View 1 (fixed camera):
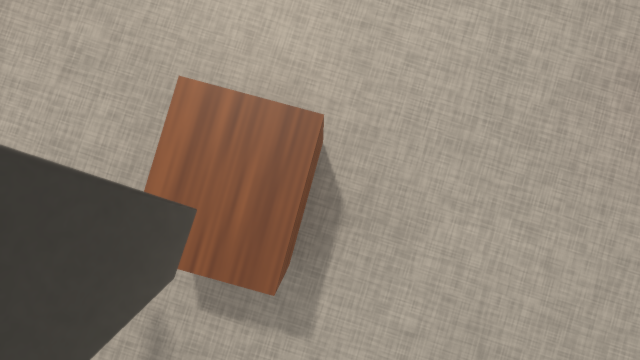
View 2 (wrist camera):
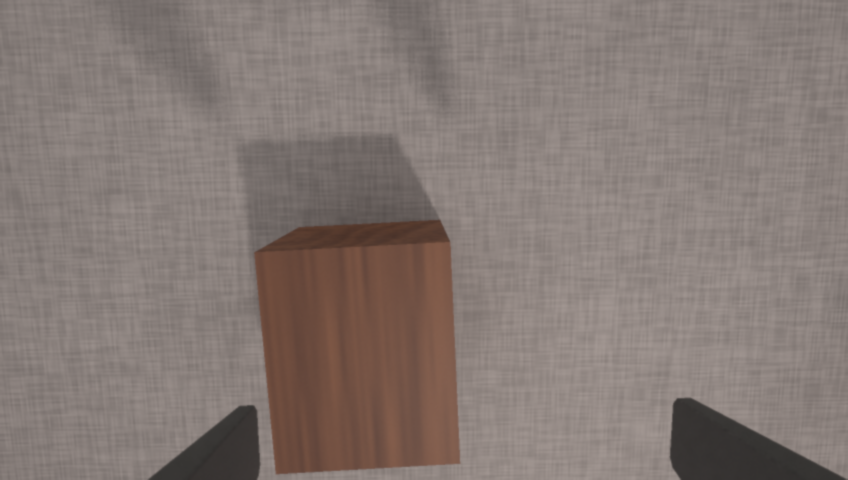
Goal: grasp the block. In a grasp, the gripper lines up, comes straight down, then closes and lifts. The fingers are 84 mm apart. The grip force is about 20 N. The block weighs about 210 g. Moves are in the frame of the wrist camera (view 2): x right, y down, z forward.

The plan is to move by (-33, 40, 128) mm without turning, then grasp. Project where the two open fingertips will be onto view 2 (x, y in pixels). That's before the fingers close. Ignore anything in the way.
(271, 421) and (463, 418)

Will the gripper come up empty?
No.

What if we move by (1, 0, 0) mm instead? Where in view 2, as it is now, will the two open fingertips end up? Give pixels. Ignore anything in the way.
(265, 438) and (677, 430)

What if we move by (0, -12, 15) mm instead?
(278, 360) and (642, 354)

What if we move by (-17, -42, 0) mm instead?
(172, 230) and (585, 225)
